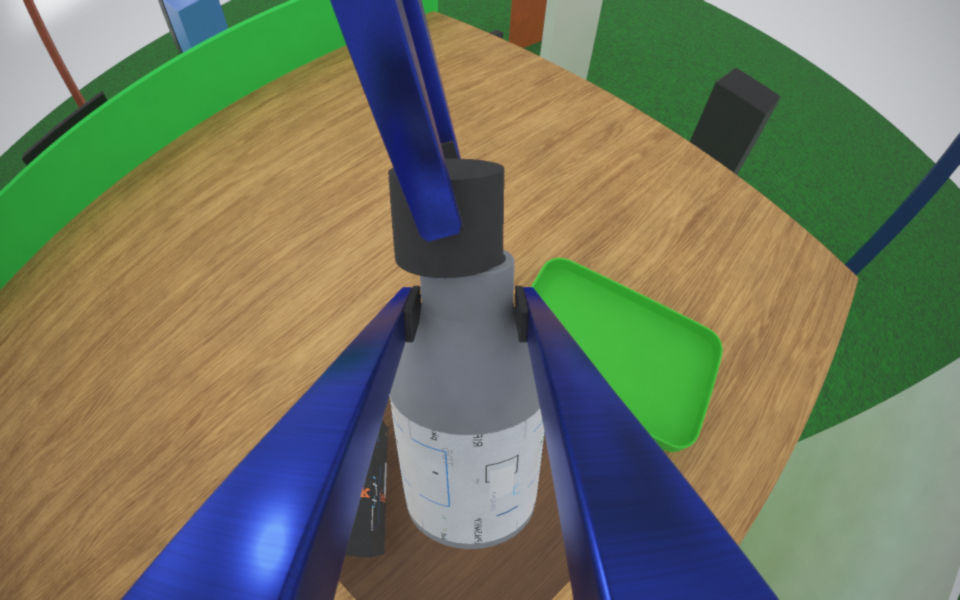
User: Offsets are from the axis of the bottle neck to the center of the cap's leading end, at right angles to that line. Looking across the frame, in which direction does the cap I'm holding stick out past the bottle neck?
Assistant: To the left.
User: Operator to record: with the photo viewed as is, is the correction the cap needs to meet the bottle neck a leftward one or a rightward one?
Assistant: Rightward
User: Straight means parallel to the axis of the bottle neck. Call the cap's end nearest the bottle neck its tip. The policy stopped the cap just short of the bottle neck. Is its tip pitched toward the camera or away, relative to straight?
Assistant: Its tip is pitched away from the camera.
